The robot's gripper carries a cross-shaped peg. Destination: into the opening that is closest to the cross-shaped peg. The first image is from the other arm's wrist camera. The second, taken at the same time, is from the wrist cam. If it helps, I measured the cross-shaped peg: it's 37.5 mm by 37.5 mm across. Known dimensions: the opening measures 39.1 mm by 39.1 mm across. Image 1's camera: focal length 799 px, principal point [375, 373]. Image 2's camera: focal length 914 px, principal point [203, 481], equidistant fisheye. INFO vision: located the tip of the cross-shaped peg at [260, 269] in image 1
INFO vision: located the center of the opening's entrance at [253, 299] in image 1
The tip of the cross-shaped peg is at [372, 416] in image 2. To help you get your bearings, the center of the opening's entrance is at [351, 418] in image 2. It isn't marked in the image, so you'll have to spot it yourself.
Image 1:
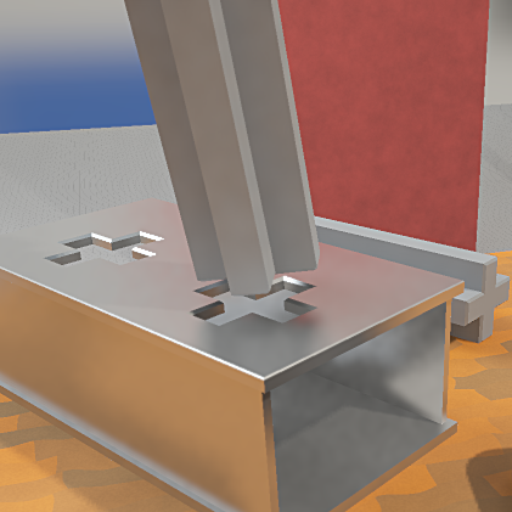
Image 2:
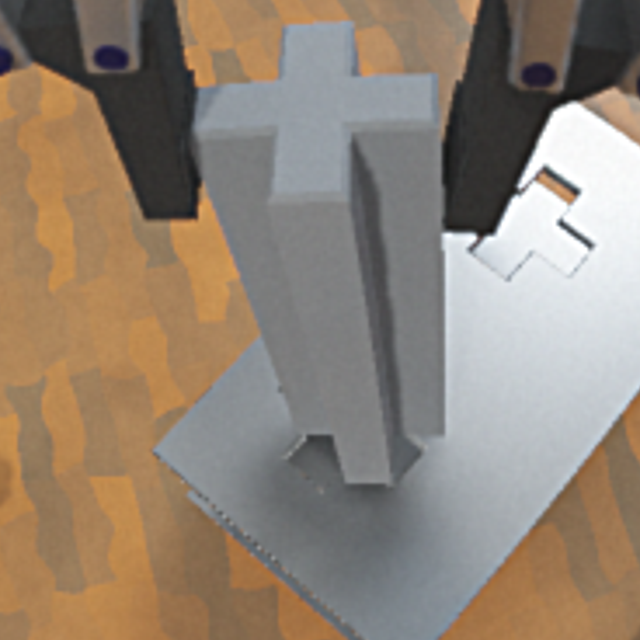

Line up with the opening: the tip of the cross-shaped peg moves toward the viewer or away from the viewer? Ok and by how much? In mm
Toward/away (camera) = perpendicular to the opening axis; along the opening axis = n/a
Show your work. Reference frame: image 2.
Image 2: lower end at [372, 416], opening at [351, 418]
Image 1: lower end at [260, 269], opening at [253, 299]
Let g be the gap along the axis, d the offset away from image 2's camera, and s the offset to the right in image 2
s ≈ 5.3 mm
In image 2 it looks 0.4 mm out along the axis: 0.3 g + 0.95 d - 0.03 s = 0.4
In image 1 it looks 9.1 mm out along the axis: 0.93 g + 0.06 d + 0.36 s = 9.1
Solving: g = 7.9 mm, d = -1.9 mm
Final answer: away, 1.9 mm

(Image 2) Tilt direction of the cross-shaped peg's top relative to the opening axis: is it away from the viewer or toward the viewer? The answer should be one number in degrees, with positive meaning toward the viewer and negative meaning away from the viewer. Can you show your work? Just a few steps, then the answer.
If it were straight, the cross-shaped peg would be seen about 18° from end-on
It's seen about 25° from end-on
Its top leans 25 - 18 = 7° away from the viewer, so its lower end points toward the viewer
Final answer: -7

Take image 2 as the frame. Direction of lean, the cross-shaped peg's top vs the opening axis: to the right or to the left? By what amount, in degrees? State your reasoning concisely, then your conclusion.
Lower end at [372, 416]
50 mm back along its center line: [354, 317]
If it were straight, that would be at [375, 342]
The difference has a component of 21.1 px to the left
At about 4.83 px/mm, that's 21.1 / 4.83 = 4.4 mm
Its top leans asin(4.4 / 50) = 5° that way, so its lower end points to the right
Final answer: left, 5°

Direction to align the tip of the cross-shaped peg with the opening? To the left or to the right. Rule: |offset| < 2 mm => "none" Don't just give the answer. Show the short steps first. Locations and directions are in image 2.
Lower end at [372, 416], opening at [351, 418]
Gap along the axis ≈ 7.9 mm
Pushed straight in, it lands at [371, 425]
Its miss has a component of 19.9 px to the right
Scale that way ≈ 3.76 px/mm
Offset = 19.9 / 3.76 = 5.3 mm
Final answer: left
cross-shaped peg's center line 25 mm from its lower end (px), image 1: [243, 193]
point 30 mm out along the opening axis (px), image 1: [246, 204]
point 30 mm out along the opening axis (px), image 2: [351, 379]
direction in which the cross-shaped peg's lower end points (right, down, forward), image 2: [0.24, 0.35, 0.91]
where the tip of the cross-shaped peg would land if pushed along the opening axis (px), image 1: [261, 292]

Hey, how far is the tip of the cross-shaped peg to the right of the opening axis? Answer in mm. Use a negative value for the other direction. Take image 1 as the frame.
2.7

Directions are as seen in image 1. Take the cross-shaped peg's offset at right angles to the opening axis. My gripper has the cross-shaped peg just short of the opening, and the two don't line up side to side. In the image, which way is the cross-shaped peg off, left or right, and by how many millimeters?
Right, 2.7 mm
